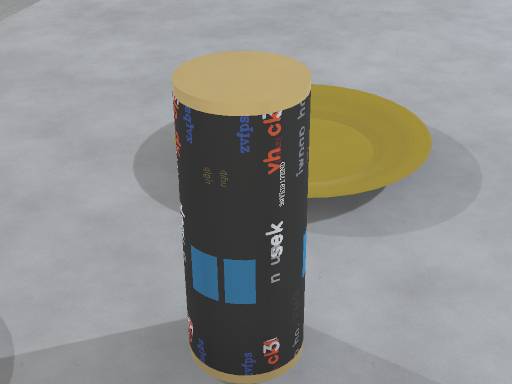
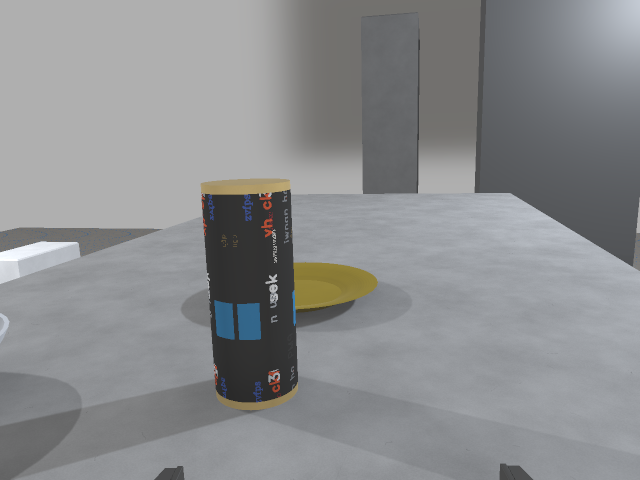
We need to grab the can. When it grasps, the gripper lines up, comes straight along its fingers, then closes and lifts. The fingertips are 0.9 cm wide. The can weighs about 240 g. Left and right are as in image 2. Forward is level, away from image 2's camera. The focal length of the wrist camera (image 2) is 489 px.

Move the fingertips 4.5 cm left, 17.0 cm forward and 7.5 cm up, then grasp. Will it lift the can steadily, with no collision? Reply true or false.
false

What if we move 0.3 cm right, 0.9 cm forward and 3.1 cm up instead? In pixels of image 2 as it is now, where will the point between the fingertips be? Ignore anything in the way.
(346, 353)

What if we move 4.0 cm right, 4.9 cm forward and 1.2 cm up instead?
(444, 354)
